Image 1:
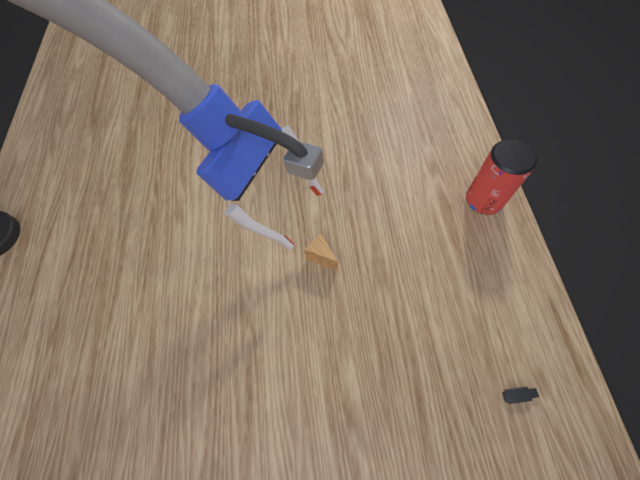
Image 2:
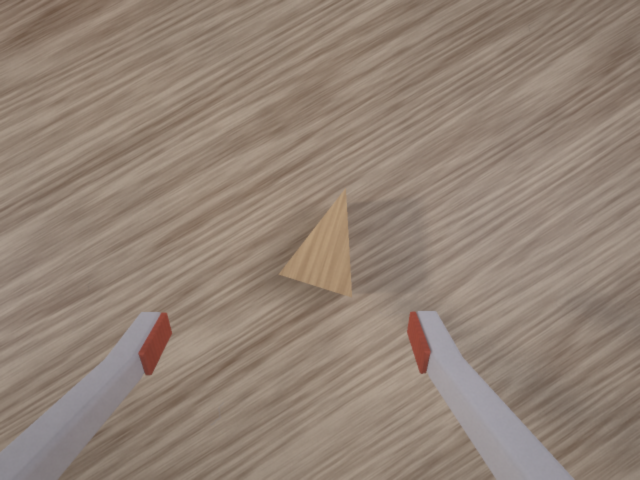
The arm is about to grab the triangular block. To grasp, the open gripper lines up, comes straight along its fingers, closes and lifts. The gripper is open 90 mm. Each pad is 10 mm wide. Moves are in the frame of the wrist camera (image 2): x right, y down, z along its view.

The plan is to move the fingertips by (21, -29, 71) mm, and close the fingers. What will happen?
It's held firmly, and lifts cleanly.

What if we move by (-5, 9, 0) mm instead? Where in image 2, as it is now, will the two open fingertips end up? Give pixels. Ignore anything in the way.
(156, 346) and (394, 345)

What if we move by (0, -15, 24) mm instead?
(192, 275) and (394, 275)

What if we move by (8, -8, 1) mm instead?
(193, 300) and (429, 299)
